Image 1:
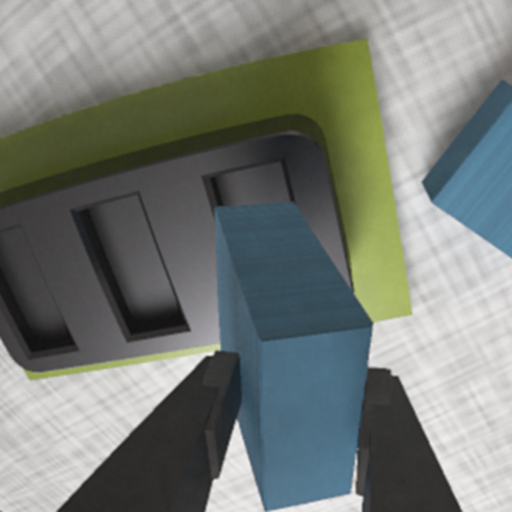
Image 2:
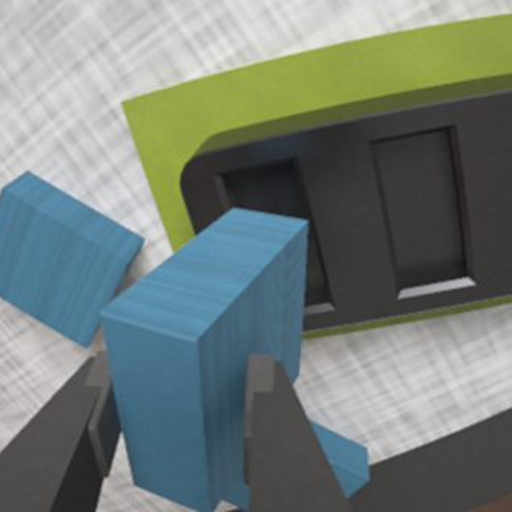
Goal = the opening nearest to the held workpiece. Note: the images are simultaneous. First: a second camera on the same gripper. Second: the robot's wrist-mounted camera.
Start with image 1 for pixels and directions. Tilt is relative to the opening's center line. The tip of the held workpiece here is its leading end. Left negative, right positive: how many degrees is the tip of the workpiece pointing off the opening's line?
-17°
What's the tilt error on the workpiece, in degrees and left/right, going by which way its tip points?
17° left
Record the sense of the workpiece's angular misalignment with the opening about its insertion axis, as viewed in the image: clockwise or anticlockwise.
clockwise
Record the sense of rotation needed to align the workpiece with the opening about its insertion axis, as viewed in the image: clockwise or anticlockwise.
anticlockwise
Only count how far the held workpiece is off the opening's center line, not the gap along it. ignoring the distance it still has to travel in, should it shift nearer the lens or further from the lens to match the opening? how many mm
further from the lens, 2 mm
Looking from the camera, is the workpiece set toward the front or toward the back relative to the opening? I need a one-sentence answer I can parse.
It is set toward the front.
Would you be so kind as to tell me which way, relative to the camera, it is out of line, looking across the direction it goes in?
Toward the camera
